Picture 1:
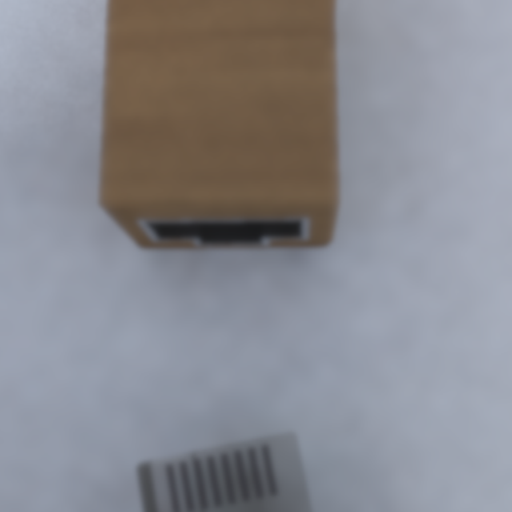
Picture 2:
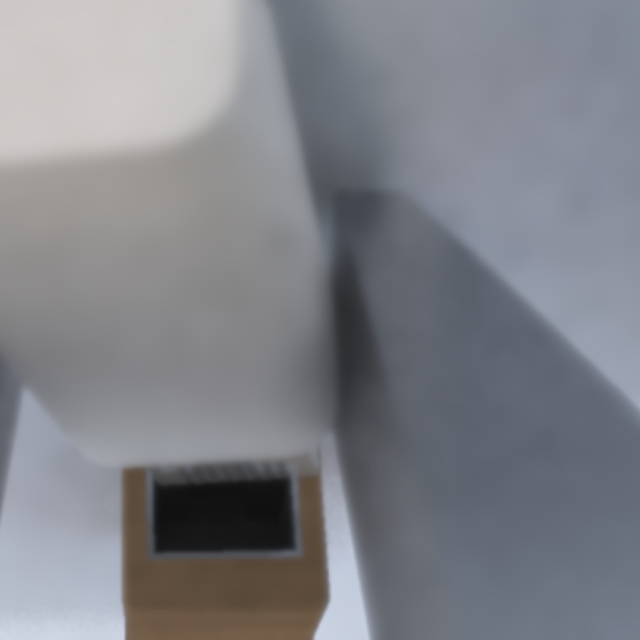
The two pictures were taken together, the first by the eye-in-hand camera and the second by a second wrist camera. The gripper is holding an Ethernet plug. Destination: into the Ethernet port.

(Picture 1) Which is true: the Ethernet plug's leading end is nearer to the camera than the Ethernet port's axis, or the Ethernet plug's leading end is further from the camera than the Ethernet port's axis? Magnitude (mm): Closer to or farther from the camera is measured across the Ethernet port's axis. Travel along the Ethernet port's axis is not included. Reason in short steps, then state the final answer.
Picture 1: tip at x=219, y=446, Ethernet port at x=226, y=229
Picture 2: tip at x=237, y=436, Ethernet port at x=223, y=511
Let g be the gap along the axis, d the offset away from picture 1's camera, and s the offset to the right in picture 1
s ≈ -0.5 mm
In picture 1 it looks 16.3 mm out along the axis: 0.98 g + 0.21 d = 16.3
In picture 2 it looks 5.4 mm out along the axis: 0.28 g + 0.96 d - 0.06 s = 5.4
Solving: g = 16.5 mm, d = 0.8 mm
Answer: further, 0.8 mm
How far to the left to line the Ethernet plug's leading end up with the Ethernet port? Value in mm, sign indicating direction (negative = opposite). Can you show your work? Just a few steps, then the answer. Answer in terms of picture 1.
Tip at x=219, y=446, Ethernet port at x=226, y=229
Gap along the axis ≈ 16.5 mm
Pushed straight in, it lands at x=220, y=231
Its miss has a component of 6.0 px to the left
Scale that way ≈ 12.69 px/mm
Offset = 6.0 / 12.69 = 0.5 mm
Answer: -0.5
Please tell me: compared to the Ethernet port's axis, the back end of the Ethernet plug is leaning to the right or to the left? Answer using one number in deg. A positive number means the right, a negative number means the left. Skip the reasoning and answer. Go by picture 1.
11
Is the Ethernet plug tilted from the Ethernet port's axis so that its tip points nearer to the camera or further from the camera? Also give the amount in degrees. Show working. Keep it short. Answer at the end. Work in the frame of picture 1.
If it were straight, the Ethernet plug would be seen about 92° from end-on
It's seen about 90° from end-on
Its back end leans 92 - 90 = 2° nearer to the camera, so its tip points further from the camera
Answer: further, 2 degrees
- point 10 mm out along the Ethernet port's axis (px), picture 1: x=226, y=358
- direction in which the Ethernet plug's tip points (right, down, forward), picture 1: [-0.19, -0.95, 0.24]
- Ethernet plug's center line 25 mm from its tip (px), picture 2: x=171, y=300
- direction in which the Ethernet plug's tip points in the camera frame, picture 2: [0.19, 0.49, 0.85]
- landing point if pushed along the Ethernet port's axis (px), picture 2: x=229, y=502
